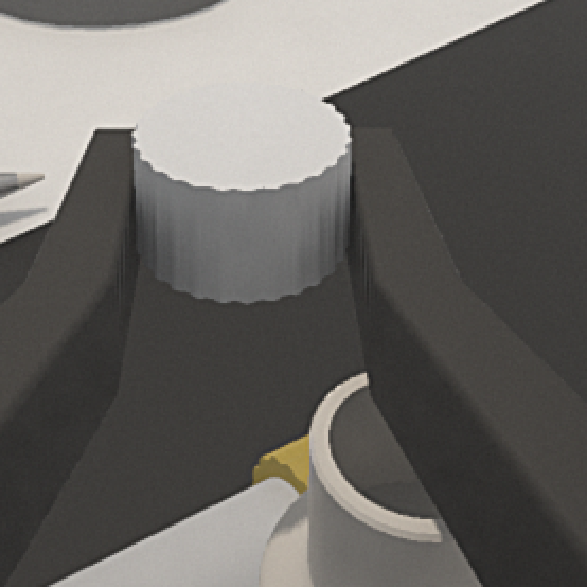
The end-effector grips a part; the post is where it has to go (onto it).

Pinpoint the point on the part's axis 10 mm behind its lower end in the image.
[241, 143]

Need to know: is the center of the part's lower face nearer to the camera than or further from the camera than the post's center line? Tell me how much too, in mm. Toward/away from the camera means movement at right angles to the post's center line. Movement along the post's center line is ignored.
21 mm further

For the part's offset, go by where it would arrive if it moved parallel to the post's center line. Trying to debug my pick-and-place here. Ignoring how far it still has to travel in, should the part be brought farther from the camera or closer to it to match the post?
Closer

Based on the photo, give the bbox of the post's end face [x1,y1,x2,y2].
[309, 365, 526, 537]

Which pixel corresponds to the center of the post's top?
[416, 442]

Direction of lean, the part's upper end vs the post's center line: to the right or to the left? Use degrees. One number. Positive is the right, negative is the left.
0

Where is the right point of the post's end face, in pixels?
[525, 450]

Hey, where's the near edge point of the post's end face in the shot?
[425, 537]

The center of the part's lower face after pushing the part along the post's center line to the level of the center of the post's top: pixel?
[242, 270]

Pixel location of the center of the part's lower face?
[242, 233]

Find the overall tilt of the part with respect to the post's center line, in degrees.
0
